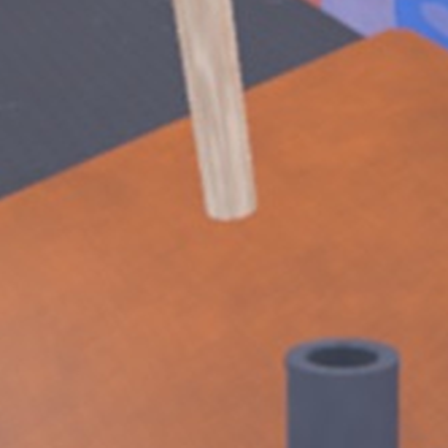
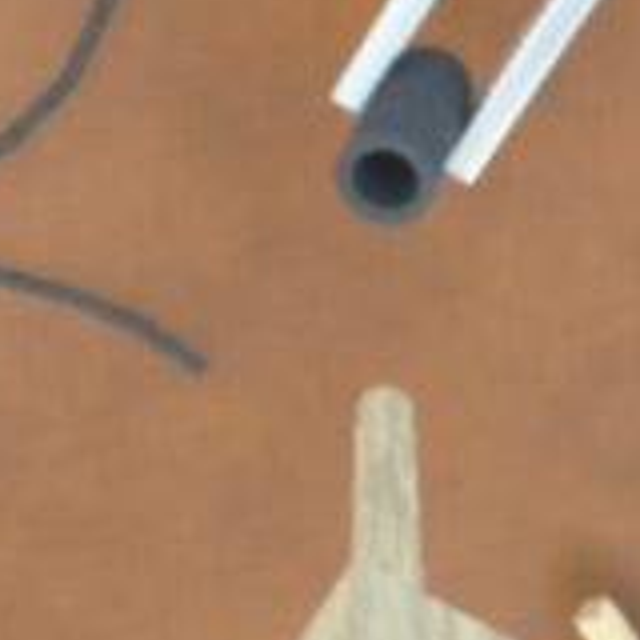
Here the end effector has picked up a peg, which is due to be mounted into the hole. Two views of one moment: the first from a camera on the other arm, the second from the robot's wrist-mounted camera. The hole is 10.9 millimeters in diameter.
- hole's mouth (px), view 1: (342,354)
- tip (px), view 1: (232,207)
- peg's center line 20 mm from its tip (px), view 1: (216,99)
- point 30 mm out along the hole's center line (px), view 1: (342,149)
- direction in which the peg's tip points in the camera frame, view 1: [0.08, 0.91, 0.40]
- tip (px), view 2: (384,411)
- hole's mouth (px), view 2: (384,181)
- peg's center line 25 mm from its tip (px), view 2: (385,491)
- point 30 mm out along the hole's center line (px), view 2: (336,283)
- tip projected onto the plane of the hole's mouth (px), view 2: (407,345)
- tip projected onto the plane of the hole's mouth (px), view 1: (233,308)

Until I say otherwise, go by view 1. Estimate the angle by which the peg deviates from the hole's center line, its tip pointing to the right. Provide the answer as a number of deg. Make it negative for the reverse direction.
5.7

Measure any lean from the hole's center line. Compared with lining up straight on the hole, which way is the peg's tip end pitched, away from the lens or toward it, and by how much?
Away from the lens, 18.1°

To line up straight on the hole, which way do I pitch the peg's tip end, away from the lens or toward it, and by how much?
Toward the lens, 18.1°

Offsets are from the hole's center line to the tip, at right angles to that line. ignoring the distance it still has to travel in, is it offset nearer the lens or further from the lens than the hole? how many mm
further from the lens, 27 mm

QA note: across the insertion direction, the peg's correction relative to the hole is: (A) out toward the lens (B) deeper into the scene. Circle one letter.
A
